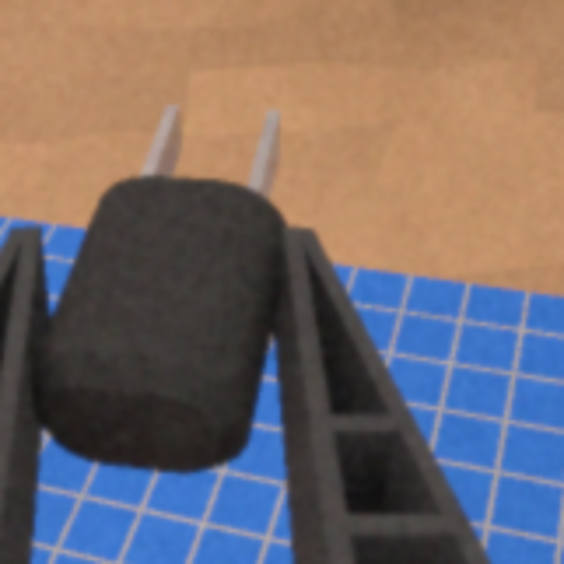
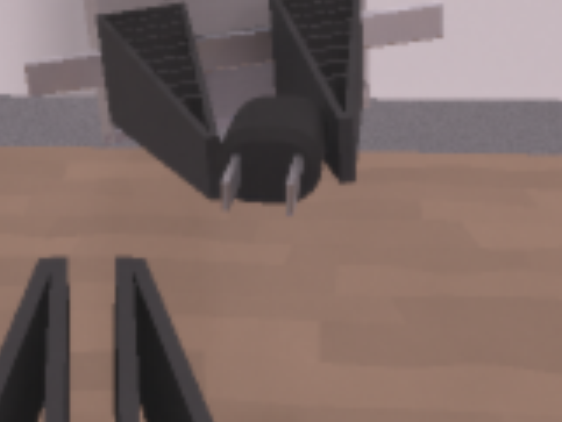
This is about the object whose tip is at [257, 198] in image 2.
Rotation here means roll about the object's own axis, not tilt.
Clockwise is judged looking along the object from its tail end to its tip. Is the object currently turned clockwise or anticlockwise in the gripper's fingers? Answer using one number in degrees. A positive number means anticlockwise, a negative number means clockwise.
6
